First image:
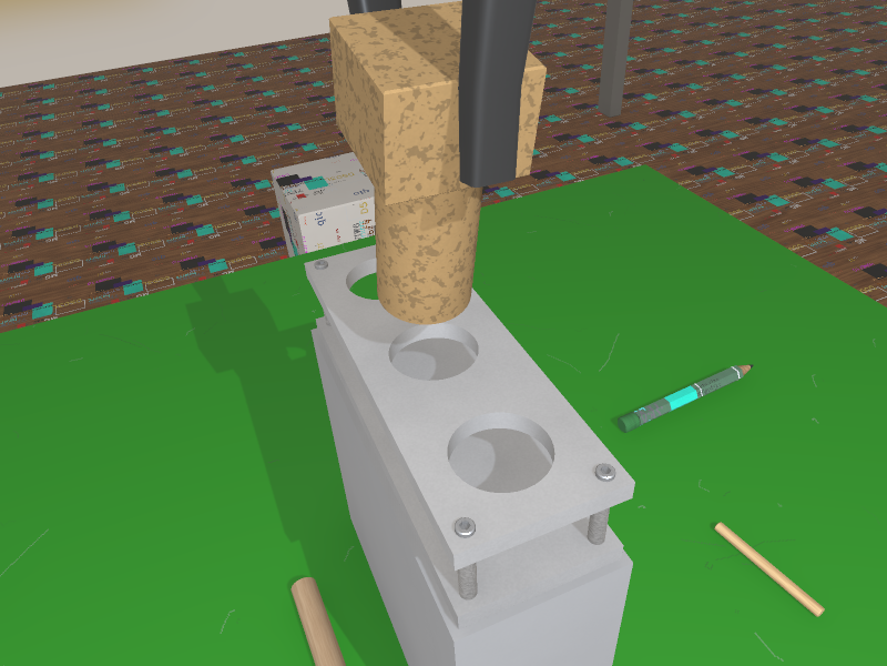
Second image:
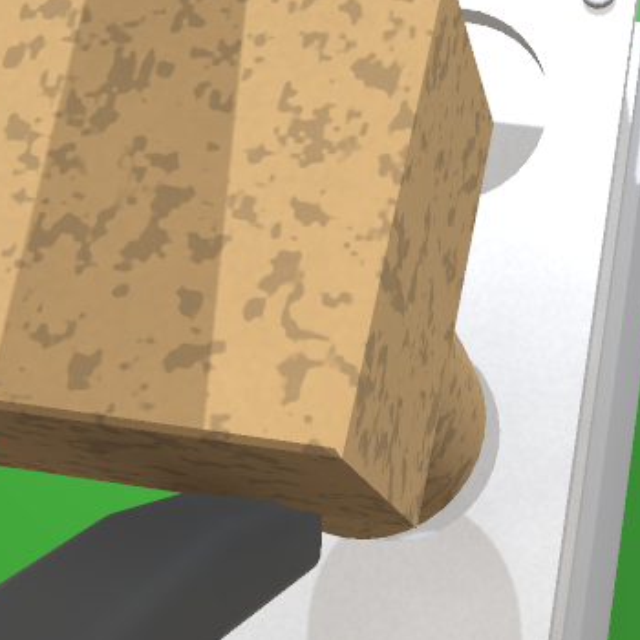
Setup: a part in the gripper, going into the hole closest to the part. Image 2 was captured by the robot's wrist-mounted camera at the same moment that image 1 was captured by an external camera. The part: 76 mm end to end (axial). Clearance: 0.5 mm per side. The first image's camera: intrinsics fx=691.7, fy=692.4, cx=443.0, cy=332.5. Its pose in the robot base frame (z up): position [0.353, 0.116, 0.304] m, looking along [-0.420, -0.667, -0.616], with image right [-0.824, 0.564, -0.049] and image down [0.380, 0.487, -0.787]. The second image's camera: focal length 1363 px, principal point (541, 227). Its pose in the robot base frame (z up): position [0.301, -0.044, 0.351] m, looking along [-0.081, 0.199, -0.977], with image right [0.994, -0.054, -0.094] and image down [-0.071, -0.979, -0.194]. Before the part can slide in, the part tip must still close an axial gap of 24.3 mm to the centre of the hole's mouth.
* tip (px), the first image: (424, 290)
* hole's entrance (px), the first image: (433, 350)
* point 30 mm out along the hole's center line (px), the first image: (427, 272)
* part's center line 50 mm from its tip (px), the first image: (429, 144)
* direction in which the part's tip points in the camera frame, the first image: [-0.05, 0.68, 0.73]
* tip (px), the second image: (370, 421)
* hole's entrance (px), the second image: (395, 433)
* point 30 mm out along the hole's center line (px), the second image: (344, 421)
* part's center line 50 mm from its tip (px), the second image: (250, 285)
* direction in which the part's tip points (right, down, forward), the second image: [0.09, 0.37, 0.92]
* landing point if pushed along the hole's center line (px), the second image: (408, 430)
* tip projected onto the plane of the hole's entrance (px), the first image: (429, 352)
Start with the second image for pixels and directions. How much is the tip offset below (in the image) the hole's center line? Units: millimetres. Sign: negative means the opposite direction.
-0.4
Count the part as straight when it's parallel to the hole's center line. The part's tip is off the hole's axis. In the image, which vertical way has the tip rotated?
Down
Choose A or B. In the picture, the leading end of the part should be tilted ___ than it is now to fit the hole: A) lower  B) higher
B
